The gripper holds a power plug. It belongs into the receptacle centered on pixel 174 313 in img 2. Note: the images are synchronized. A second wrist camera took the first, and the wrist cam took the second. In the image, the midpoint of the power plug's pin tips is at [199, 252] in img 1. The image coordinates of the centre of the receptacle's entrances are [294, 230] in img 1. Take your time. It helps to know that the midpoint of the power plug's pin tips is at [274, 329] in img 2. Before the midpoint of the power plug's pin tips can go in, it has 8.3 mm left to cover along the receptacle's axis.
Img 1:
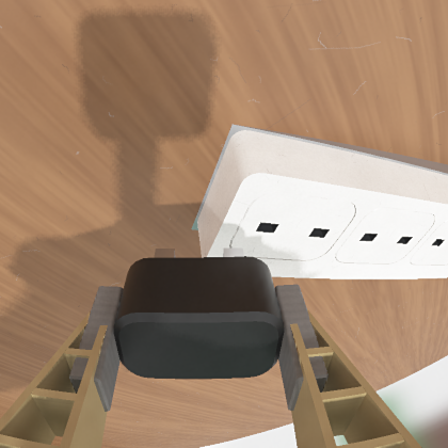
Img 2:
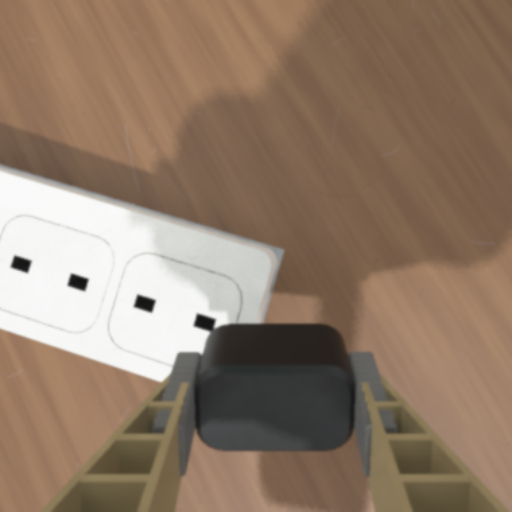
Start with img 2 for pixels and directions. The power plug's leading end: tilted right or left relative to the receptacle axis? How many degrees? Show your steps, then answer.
Leading end at [274, 329]
30 mm back along its center line: [274, 383]
If it were straight, that would be at [264, 349]
The difference has a component of 9.4 px right
At about 3.71 px/mm, that's 9.4 / 3.71 = 2.5 mm
Its rear end leans asin(2.5 / 30) = 5° that way, so its leading end points left
Answer: 5° left
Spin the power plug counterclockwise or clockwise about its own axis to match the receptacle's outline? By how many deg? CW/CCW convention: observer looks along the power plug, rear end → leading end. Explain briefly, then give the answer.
Across its leading end, its midline runs from [230, 329] to [318, 329]
Matched to the receptacle, that would run from [232, 318] to [316, 339]
So it's rolled about 16° counterclockwise
Answer: 16° clockwise
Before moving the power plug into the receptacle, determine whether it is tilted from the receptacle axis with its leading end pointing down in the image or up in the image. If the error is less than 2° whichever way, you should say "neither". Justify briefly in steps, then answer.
Leading end at [274, 329]
30 mm back along its center line: [274, 383]
If it were straight, that would be at [264, 349]
The difference has a component of 35.4 px down in the image
At about 3.81 px/mm, that's 35.4 / 3.81 = 9.3 mm
Its rear end leans asin(9.3 / 30) = 18° that way, so its leading end points up in the image
Answer: Up
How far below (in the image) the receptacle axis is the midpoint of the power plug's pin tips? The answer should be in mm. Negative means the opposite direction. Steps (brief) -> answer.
Leading end at [274, 329], receptacle at [174, 313]
Gap along the axis ≈ 8.3 mm
Pushed straight in, it lands at [277, 324]
Its miss has a component of 10.1 px down in the image
Scale that way ≈ 2.98 px/mm
Offset = 10.1 / 2.98 = 3.4 mm
Answer: 3.4
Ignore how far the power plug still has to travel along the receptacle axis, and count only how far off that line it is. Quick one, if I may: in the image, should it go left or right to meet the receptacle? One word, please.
left
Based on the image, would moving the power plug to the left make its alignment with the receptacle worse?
No
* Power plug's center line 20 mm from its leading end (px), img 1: [199, 292]
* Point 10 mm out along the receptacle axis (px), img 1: [301, 252]
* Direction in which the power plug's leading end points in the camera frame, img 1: [0.01, -0.39, 0.92]
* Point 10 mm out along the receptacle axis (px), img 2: [166, 317]
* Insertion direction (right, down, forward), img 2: [0.09, 0.08, 0.99]
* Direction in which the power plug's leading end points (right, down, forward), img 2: [0.00, -0.24, 0.97]
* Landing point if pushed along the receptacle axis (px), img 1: [196, 233]
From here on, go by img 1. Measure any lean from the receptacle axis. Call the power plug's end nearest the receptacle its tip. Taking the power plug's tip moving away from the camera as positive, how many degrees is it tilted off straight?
19°
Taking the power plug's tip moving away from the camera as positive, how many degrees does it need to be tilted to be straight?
-19°
